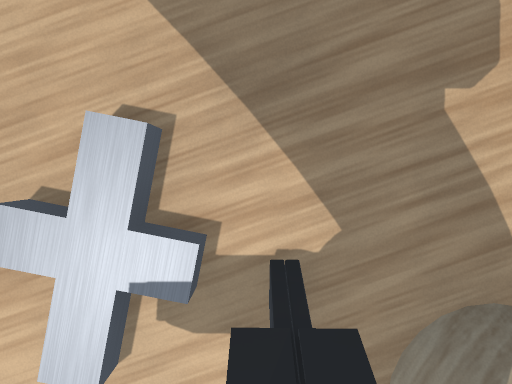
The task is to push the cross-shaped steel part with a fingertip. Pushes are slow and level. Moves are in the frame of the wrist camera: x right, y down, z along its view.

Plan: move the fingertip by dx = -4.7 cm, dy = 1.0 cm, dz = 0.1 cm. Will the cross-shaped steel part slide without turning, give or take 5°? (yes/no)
no

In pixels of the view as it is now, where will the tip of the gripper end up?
(153, 307)

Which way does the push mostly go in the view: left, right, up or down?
left

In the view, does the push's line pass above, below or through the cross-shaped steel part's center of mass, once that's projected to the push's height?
Below it
